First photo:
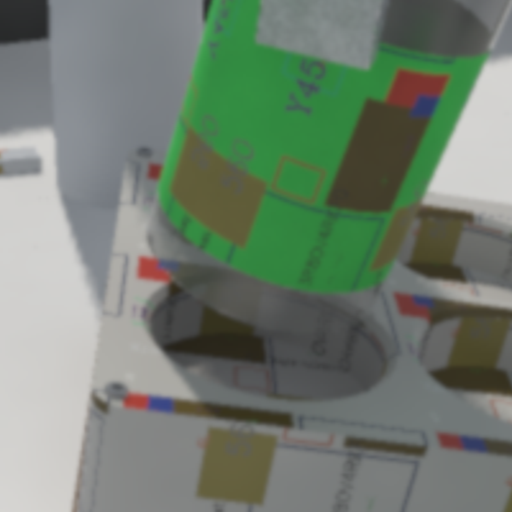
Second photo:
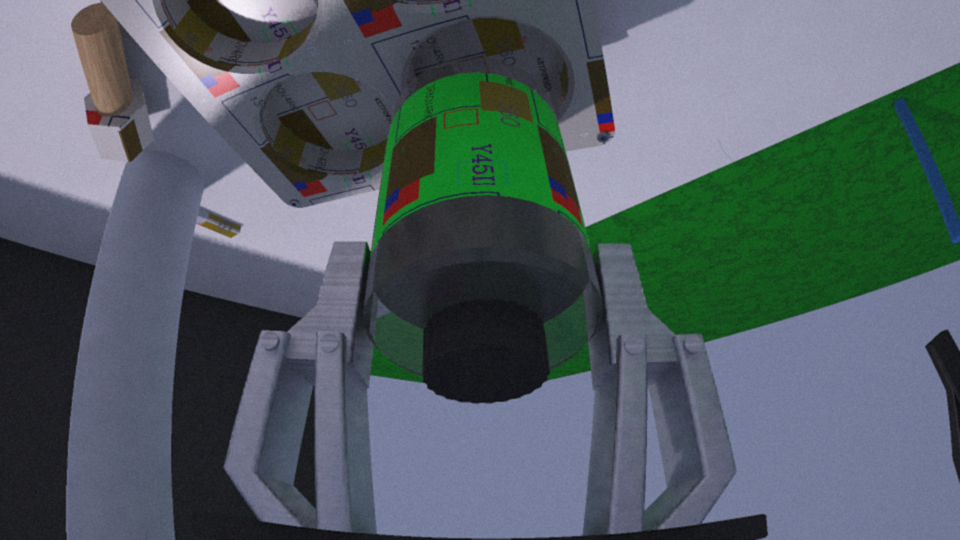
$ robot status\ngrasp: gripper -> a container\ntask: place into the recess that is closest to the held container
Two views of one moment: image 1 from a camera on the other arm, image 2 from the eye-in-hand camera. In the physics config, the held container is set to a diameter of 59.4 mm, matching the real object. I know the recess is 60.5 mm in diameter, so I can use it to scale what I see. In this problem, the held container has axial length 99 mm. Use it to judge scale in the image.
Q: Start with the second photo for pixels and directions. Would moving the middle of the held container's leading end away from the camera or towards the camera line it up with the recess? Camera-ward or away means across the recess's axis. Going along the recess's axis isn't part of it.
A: Towards
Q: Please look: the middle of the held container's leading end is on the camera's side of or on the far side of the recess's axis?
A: Far side
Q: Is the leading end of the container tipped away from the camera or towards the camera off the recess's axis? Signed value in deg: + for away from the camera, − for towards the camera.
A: 9
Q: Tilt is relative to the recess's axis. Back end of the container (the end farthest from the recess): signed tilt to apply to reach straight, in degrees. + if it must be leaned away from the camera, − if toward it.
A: 9°
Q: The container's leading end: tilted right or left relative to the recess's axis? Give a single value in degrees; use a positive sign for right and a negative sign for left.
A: -3
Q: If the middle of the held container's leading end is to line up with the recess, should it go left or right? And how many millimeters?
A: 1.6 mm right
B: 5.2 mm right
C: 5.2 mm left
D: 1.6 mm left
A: B
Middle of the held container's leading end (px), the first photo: x=260, y=266
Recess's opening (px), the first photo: x=270, y=331
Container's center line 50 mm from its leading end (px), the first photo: x=330, y=78
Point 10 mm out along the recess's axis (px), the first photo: x=278, y=295
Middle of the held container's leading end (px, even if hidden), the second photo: x=473, y=127
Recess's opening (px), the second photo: x=487, y=89
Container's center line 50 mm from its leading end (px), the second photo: x=478, y=225
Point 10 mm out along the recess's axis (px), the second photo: x=488, y=106
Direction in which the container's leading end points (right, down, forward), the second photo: [-0.04, -0.77, 0.63]
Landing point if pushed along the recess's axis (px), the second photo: x=474, y=102
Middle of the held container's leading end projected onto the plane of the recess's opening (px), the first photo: x=250, y=315
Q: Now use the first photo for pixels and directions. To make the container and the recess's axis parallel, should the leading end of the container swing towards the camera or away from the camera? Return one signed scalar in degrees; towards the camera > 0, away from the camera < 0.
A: 4
